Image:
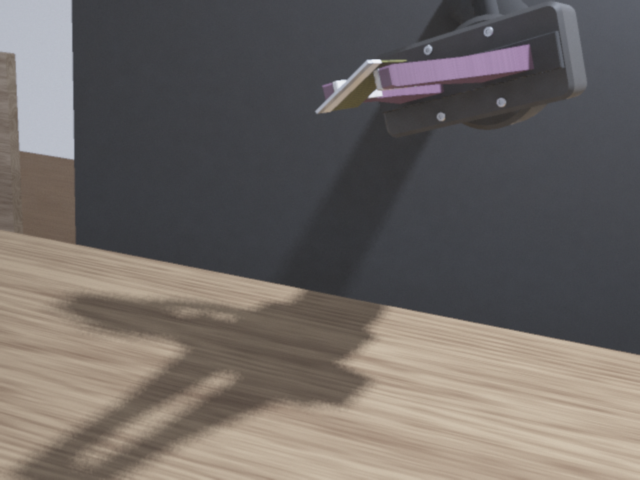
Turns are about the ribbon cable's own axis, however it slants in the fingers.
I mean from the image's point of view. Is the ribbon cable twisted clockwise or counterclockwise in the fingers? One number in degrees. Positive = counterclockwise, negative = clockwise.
25
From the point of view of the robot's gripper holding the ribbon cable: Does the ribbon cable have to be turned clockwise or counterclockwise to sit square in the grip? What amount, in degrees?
Counterclockwise, 25°
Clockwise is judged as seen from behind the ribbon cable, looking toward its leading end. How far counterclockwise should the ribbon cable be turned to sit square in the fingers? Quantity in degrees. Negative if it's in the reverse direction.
25
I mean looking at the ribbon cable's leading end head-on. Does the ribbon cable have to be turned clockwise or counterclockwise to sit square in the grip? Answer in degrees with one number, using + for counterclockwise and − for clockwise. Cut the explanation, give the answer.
-25
